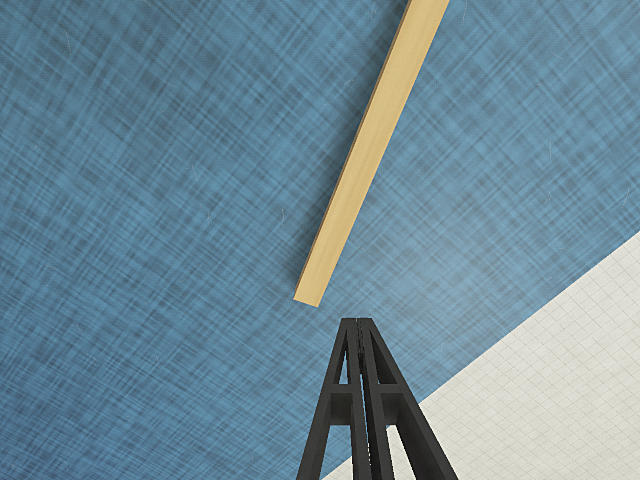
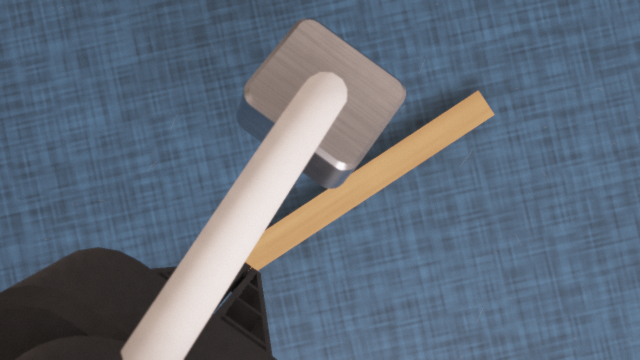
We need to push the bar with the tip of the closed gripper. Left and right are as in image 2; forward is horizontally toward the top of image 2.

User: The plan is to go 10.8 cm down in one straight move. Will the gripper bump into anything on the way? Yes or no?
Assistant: Yes
